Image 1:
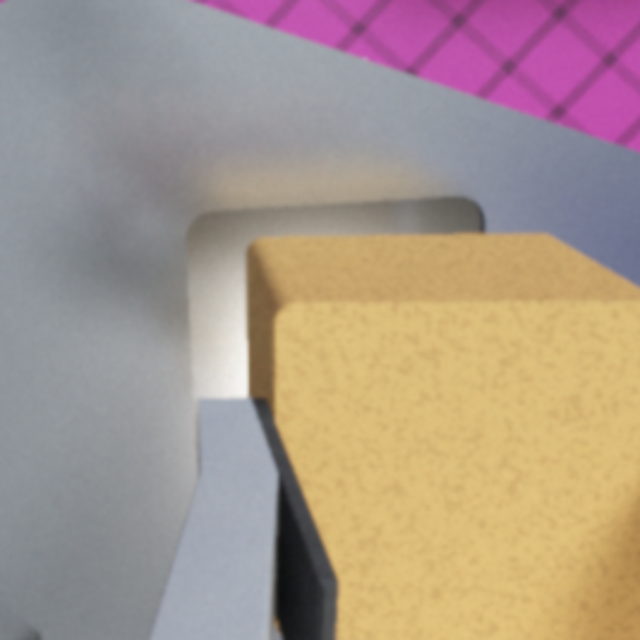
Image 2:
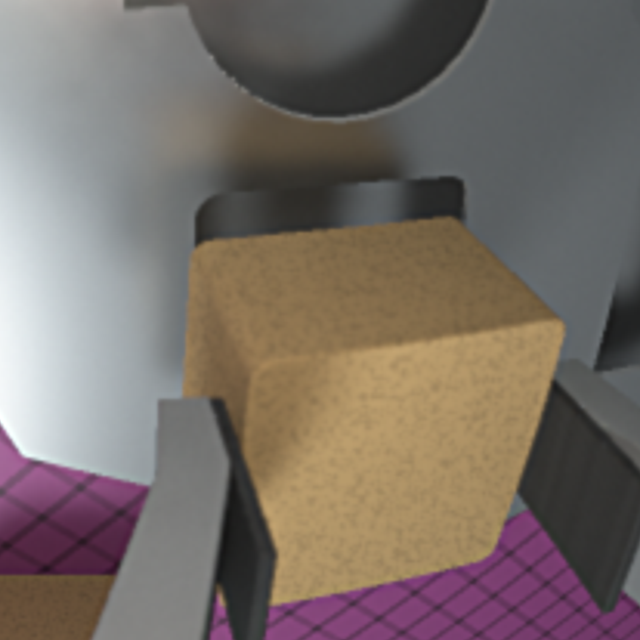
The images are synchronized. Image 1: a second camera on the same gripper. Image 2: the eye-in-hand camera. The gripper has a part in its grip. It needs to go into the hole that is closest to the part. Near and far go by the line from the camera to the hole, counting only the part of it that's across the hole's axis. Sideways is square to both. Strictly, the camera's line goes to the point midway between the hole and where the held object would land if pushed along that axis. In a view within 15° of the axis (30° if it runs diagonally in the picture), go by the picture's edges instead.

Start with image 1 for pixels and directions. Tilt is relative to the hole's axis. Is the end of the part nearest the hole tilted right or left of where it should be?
right

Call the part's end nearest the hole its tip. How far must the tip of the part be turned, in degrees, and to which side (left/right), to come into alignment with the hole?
5 degrees, left

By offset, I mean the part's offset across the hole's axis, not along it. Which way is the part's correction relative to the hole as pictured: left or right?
Left

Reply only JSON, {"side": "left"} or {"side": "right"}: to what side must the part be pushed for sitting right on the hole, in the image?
{"side": "left"}

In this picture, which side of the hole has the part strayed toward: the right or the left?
It has strayed toward the right.
